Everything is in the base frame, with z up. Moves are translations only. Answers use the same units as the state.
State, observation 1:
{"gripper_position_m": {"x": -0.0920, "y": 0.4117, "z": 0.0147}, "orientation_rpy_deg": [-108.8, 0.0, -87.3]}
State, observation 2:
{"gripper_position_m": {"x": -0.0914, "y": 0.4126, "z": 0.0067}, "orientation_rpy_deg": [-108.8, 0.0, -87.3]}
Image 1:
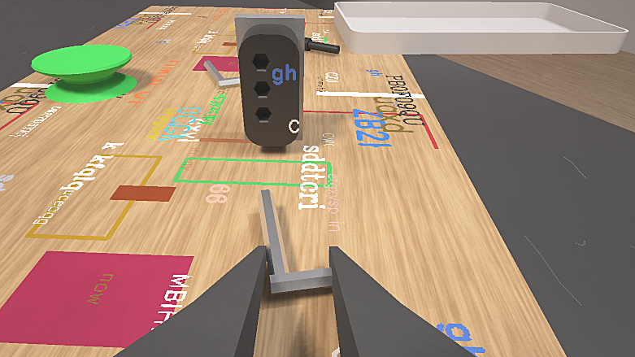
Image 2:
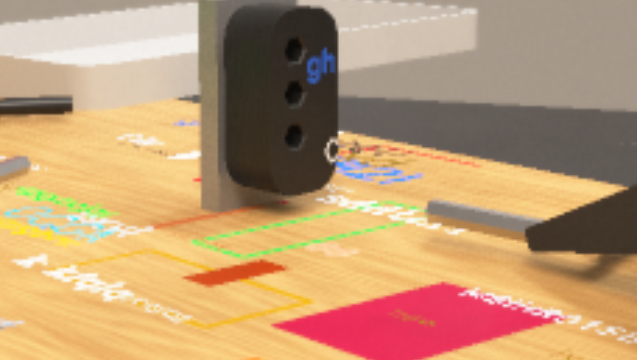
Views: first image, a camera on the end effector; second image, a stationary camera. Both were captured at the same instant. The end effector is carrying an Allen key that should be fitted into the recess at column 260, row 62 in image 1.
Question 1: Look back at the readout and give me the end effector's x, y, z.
{"x": -0.0914, "y": 0.4126, "z": 0.0067}
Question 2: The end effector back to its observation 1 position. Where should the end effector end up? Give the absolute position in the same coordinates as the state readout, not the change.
{"x": -0.0920, "y": 0.4117, "z": 0.0147}
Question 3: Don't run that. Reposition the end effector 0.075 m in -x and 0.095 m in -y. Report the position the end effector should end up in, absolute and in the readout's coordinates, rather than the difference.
{"x": -0.1664, "y": 0.3176, "z": 0.0067}
